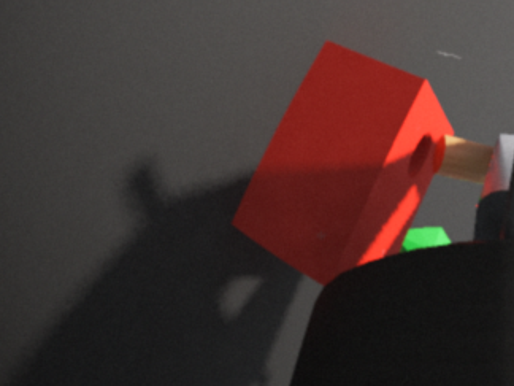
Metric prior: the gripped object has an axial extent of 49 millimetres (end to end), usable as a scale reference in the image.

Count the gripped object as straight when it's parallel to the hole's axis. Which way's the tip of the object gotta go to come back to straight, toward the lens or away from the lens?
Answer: Away

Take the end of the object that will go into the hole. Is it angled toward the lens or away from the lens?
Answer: Toward the lens

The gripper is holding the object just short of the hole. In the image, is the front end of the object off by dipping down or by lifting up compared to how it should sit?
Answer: down

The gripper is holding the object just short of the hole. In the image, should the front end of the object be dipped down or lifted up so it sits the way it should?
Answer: up

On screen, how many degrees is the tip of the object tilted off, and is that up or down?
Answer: 10°, down

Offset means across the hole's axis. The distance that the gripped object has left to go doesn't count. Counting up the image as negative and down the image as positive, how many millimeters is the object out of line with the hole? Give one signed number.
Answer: -2 mm

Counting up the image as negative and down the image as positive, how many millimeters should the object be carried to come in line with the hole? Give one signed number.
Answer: +2 mm

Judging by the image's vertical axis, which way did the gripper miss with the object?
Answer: Up

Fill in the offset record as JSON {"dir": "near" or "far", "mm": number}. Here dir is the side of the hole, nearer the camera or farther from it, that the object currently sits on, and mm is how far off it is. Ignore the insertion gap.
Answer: {"dir": "far", "mm": 2}

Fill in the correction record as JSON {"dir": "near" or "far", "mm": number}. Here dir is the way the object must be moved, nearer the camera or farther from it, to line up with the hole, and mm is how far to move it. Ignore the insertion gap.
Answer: {"dir": "near", "mm": 2}

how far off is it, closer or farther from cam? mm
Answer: farther, 2 mm
